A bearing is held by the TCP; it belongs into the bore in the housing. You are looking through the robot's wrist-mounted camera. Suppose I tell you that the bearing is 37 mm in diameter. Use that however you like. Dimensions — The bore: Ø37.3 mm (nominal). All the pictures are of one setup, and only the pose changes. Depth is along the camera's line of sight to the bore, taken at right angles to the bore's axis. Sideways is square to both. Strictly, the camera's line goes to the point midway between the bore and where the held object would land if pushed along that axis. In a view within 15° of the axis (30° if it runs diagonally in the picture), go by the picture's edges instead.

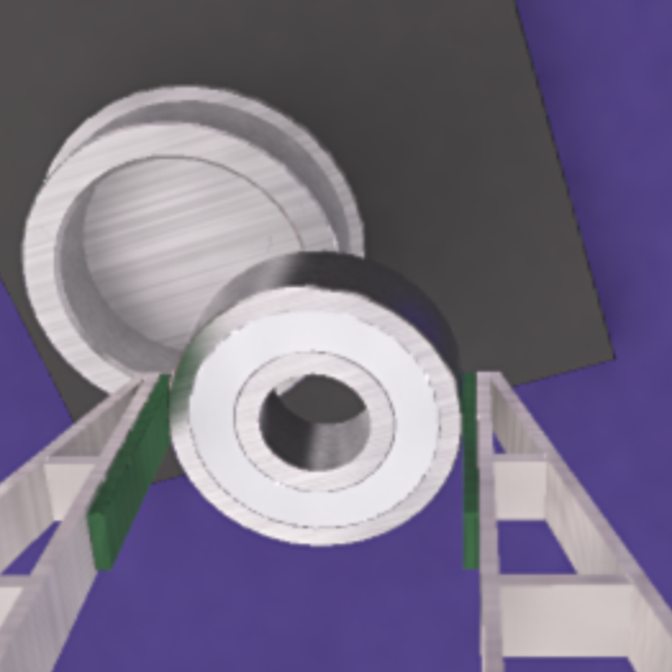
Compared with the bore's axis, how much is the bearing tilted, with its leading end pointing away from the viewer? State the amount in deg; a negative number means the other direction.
0
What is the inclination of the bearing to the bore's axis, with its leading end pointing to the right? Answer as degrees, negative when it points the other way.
0
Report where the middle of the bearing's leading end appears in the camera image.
(325, 378)

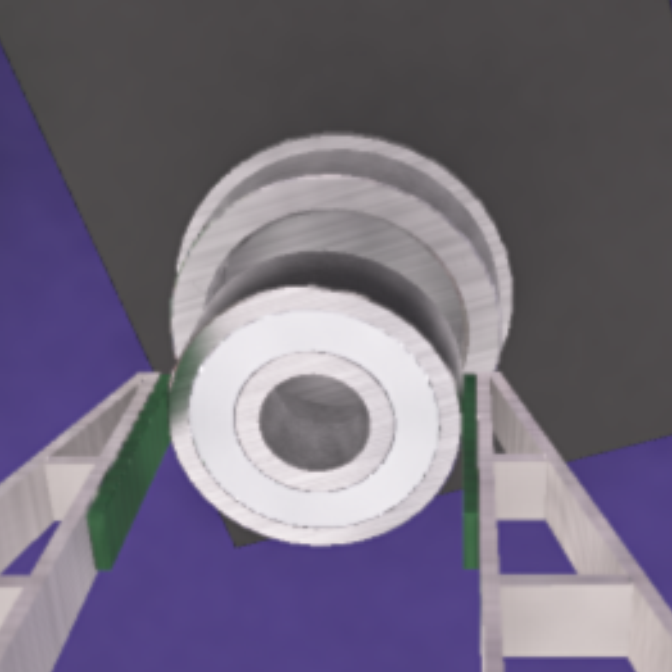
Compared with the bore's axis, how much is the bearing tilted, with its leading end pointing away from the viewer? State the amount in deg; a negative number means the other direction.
0
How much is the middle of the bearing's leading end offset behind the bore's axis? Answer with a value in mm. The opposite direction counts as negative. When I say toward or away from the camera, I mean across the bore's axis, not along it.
0.0
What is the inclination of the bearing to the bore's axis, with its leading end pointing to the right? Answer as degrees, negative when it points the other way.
0
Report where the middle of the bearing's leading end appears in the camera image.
(325, 378)
